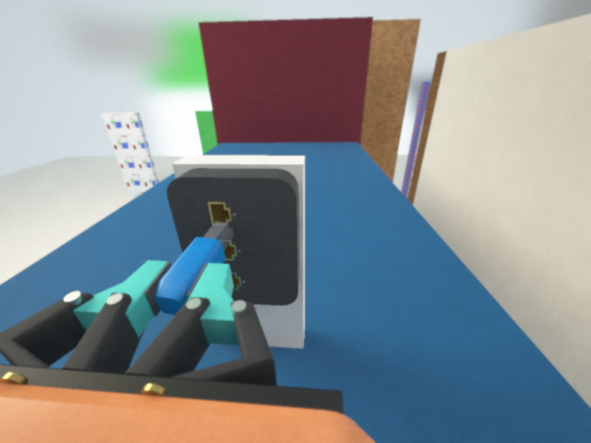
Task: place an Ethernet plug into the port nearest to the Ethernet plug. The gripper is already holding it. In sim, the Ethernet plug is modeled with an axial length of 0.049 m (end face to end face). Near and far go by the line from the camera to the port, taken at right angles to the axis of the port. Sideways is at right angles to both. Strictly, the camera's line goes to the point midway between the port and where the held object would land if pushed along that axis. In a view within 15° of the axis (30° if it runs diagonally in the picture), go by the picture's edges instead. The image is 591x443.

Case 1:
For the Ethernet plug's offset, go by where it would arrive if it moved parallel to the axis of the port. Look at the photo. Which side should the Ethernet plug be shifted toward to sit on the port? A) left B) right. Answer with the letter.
A
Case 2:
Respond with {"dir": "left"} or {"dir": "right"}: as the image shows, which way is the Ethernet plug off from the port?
{"dir": "right"}
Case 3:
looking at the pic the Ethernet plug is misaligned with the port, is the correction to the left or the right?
to the left
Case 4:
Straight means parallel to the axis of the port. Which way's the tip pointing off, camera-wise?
Toward the camera.
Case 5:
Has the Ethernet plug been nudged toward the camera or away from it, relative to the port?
Away from it
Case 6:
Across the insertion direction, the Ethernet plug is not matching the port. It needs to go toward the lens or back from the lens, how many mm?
Toward the lens, 2.1 mm.
